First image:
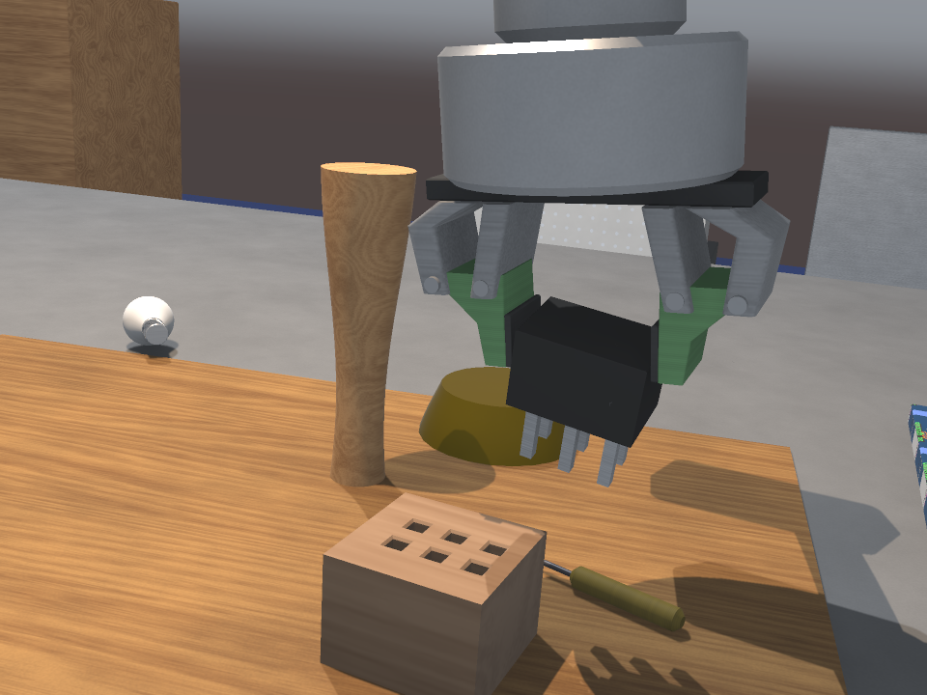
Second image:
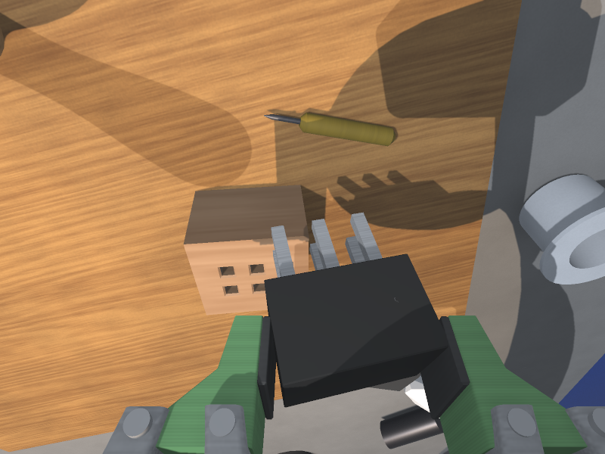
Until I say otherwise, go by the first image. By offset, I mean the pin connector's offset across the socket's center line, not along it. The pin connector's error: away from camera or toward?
Away from the camera.
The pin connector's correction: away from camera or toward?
Toward the camera.
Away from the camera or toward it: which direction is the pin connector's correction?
Toward the camera.
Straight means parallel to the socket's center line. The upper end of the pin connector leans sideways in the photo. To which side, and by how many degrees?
Right, 2.6°
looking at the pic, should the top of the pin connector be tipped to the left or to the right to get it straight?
left
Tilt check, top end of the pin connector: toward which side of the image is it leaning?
Right
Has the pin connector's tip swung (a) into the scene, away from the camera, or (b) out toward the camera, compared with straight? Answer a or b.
a
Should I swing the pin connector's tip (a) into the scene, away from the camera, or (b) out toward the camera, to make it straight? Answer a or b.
b
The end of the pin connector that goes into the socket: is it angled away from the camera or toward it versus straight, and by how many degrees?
Away from the camera, 13.4°
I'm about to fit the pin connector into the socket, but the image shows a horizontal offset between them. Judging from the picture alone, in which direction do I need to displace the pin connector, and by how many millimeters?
Left, 33.6 mm.
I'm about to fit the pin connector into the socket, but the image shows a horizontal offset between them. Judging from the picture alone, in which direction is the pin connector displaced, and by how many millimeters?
Right, 33.6 mm.
